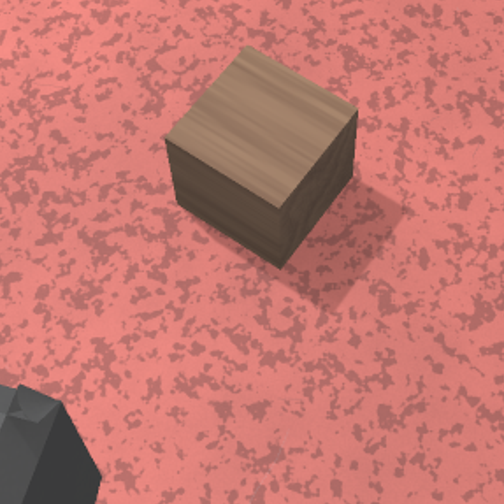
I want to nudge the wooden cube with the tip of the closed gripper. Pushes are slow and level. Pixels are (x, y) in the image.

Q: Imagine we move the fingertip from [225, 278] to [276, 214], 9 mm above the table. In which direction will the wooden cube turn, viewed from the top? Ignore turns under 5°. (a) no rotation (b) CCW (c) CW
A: b
